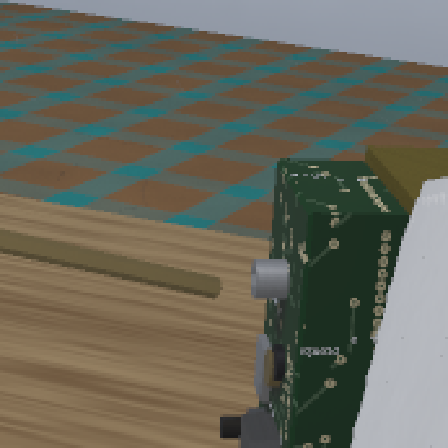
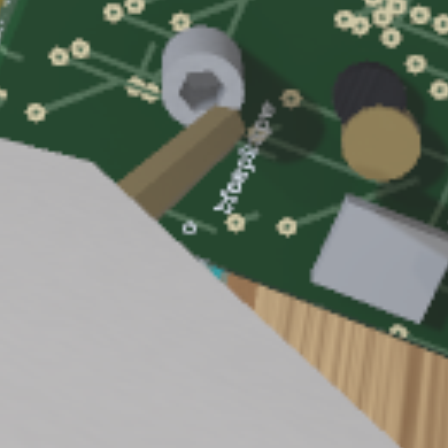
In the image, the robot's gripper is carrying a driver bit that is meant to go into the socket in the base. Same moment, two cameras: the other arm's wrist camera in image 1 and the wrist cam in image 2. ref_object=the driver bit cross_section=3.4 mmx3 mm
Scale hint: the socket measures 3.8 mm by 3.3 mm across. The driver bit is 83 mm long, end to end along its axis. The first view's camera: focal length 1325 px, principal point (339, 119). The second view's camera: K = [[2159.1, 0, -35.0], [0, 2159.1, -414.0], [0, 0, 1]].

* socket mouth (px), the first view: (254, 278)
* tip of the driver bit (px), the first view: (217, 288)
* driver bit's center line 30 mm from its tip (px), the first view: (36, 248)
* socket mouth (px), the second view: (202, 91)
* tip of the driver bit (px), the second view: (224, 126)
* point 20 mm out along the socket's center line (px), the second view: (204, 218)
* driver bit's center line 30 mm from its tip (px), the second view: (145, 196)
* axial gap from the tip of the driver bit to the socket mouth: 5.7 mm
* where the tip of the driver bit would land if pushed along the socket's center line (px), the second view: (222, 93)
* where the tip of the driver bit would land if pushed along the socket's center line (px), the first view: (253, 288)

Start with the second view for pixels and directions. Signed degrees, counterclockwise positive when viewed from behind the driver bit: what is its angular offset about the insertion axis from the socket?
-13

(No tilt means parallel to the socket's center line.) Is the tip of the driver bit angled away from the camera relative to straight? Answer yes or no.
yes

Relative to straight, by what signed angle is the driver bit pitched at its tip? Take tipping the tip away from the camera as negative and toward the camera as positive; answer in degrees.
-18°
